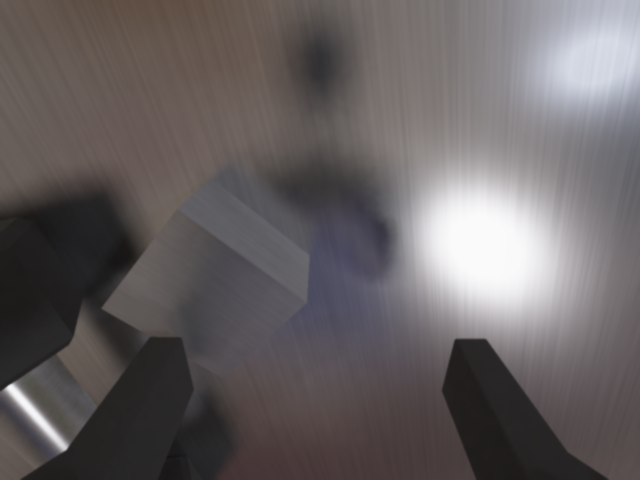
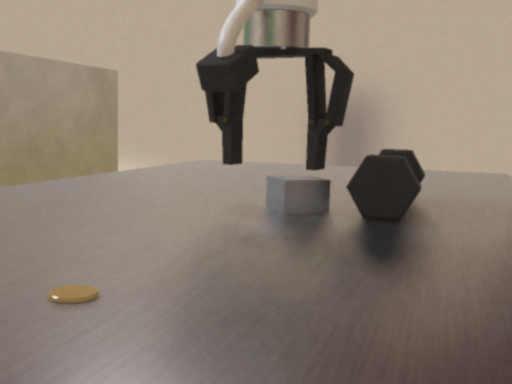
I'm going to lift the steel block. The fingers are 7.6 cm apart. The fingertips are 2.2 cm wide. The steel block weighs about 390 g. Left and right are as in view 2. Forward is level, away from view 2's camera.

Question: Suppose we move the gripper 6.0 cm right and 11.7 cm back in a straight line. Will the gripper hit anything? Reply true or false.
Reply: true
